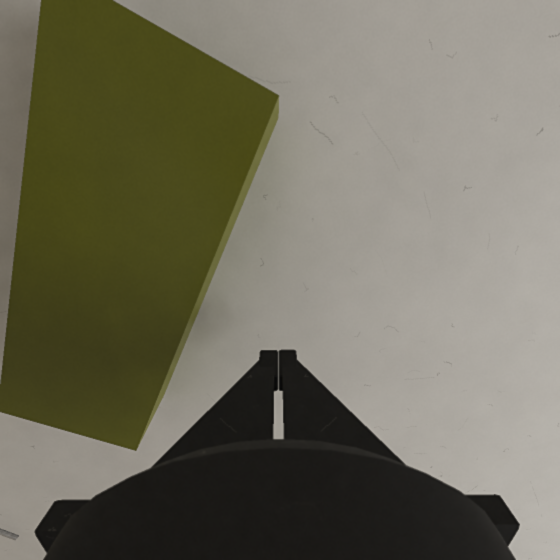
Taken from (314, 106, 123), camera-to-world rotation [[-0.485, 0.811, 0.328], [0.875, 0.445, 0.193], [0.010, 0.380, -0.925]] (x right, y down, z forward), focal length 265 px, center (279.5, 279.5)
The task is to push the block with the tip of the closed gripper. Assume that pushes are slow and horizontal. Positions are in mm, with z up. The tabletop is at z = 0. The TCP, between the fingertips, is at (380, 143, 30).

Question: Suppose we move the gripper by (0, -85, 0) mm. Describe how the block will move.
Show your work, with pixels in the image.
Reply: The push goes from (278, 356) to (78, 267).
In the image, it goes mostly left.
The center of mass is at (130, 272). Projected to the push's height, it's at (113, 284).
The push's line passes through the center of mass.
Pushing left, through the center of mass, slides it with almost no turn.
Answer: It slides along with almost no turn.
